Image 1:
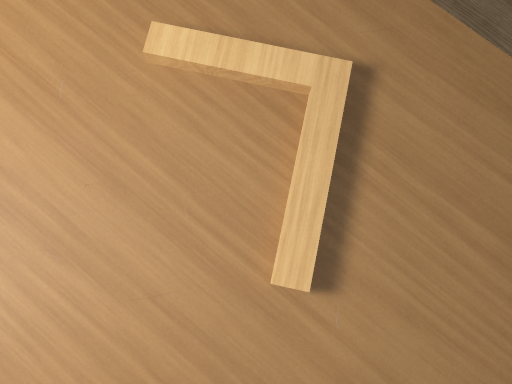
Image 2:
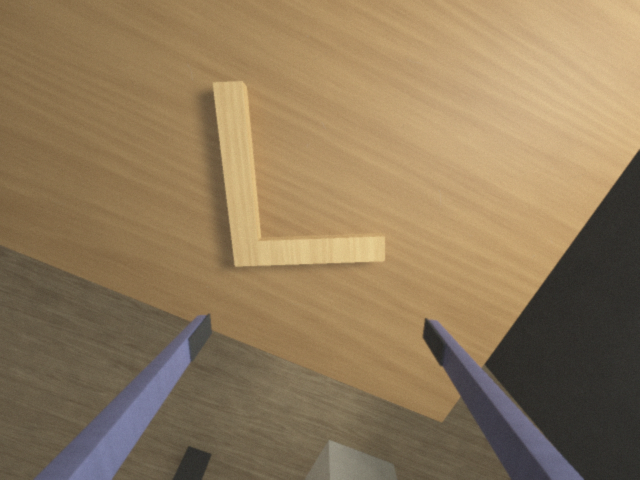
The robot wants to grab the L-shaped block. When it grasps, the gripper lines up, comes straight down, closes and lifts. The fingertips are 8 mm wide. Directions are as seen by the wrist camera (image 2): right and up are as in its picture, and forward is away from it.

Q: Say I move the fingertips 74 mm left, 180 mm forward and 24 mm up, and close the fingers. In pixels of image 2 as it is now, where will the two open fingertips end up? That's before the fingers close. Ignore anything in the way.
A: (209, 245) and (283, 246)

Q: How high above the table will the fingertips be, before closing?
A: 1 mm

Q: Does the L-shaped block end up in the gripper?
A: No.

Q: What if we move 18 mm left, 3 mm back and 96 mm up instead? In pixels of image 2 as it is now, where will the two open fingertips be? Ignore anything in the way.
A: (157, 50) and (375, 55)

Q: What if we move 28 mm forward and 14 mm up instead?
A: (236, 274) and (400, 277)

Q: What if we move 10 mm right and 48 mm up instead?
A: (239, 188) and (451, 193)
